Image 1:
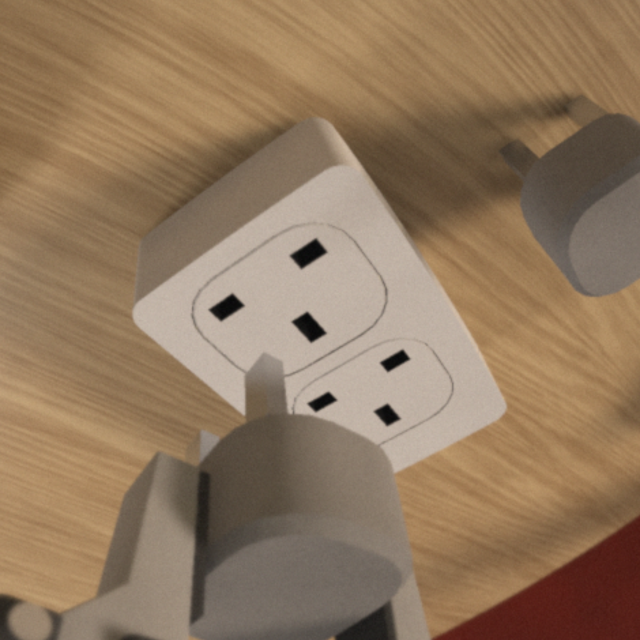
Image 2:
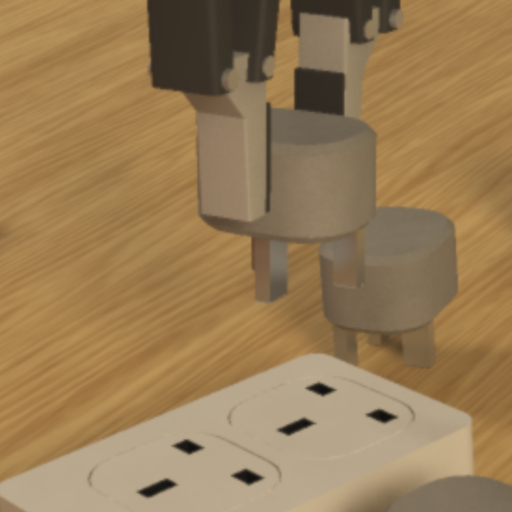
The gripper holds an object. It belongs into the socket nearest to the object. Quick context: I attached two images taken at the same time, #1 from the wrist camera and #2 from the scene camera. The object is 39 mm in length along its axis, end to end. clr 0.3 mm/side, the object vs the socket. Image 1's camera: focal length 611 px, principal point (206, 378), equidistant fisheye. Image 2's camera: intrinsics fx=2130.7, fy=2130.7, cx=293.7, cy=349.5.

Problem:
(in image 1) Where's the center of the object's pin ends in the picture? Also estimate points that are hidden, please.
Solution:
(273, 424)
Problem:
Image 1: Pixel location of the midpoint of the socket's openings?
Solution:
(291, 307)
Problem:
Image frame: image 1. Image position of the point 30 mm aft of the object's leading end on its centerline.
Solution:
(281, 555)
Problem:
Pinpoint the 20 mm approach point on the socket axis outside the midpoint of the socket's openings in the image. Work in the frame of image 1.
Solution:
(305, 369)
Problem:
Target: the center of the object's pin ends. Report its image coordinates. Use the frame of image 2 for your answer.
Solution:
(287, 289)
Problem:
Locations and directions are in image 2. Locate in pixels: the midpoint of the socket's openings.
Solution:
(320, 415)
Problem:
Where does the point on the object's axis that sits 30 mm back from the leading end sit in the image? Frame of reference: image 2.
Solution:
(286, 164)
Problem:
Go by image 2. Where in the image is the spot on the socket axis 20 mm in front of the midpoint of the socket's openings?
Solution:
(314, 338)
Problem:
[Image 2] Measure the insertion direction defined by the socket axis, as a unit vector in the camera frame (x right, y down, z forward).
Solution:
[0.08, 0.91, 0.41]
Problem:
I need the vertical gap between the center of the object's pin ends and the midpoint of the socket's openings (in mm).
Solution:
29.7 mm
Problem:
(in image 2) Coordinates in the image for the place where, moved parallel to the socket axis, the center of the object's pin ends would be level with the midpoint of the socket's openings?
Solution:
(297, 404)
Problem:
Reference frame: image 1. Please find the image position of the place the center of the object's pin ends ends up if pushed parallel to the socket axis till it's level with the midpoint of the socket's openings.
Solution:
(258, 327)
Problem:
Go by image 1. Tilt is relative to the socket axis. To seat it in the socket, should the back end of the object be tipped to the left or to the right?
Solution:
right
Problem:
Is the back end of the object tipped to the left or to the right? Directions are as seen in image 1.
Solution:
left
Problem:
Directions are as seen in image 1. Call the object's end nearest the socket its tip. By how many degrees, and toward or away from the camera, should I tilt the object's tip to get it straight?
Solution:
5 degrees, toward the camera.
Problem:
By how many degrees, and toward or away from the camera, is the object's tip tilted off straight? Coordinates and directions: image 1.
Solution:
5 degrees, away from the camera.
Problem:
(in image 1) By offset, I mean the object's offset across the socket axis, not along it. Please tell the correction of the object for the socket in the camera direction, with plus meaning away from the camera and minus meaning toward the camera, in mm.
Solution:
-3.6 mm
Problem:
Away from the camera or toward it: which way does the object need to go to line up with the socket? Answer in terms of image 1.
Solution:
toward
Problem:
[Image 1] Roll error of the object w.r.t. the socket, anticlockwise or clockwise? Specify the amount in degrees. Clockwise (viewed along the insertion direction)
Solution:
Anticlockwise, 21°
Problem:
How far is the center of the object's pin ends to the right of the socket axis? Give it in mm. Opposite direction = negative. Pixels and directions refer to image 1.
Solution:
-8.3
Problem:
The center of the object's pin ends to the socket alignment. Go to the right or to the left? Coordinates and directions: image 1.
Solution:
Right
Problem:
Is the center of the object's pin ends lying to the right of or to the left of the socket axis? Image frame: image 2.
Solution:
Left
